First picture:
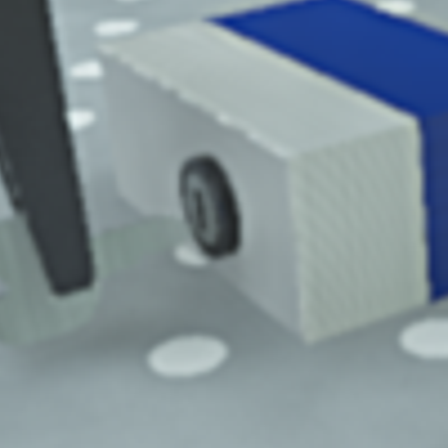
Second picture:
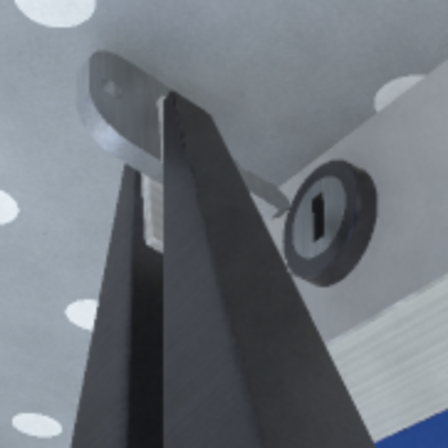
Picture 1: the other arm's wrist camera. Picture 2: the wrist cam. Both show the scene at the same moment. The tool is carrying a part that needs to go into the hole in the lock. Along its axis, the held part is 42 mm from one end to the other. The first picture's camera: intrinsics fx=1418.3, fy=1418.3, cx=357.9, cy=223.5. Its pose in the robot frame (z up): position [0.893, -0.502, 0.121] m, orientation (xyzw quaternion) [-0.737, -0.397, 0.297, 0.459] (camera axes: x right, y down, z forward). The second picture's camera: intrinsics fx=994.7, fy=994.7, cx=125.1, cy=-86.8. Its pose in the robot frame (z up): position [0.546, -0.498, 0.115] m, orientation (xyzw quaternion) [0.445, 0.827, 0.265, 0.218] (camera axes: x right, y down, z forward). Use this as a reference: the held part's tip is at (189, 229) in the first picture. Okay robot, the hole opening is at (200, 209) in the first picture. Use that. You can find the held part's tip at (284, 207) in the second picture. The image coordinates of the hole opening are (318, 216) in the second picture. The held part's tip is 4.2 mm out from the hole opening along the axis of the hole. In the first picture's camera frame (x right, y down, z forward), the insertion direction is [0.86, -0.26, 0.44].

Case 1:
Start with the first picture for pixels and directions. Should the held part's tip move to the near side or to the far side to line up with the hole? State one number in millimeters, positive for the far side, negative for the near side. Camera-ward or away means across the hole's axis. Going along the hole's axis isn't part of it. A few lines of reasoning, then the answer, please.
The first picture: tip at (189, 229), hole at (200, 209)
The second picture: tip at (284, 207), hole at (318, 216)
Let g be the gap along the axis, d the offset away from the first picture's camera, and s the offset downward in the first picture
s ≈ 3.1 mm
In the first picture it looks 3.1 mm out along the axis: 0.94 g + 0.35 d = 3.1
In the second picture it looks 1.0 mm across the axis (down is positive): -0.91 d - 0.42 s = 1.0
Solving: g = 4.2 mm, d = -2.5 mm
Answer: 2.5
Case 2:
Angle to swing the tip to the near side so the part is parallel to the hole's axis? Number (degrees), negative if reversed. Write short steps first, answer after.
If it were straight, the part would be seen about 70° from end-on
It's seen about 76° from end-on
Its back end leans 76 - 70 = 6° to the far side, so its tip points to the near side
Answer: -6
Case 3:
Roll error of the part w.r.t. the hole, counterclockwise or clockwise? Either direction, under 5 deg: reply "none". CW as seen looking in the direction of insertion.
counterclockwise
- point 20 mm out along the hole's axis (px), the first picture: (102, 237)
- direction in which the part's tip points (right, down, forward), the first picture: [0.90, -0.28, 0.35]
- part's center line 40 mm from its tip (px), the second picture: (92, 87)
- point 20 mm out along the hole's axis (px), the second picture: (218, 168)
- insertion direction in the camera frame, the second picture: [0.85, 0.46, 0.24]
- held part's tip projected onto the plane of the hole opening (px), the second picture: (305, 217)
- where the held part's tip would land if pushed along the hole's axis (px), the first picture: (209, 223)
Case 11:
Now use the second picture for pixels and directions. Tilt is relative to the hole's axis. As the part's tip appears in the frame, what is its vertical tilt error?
Tip tilted down
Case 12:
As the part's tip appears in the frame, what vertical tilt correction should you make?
Tip tilted up
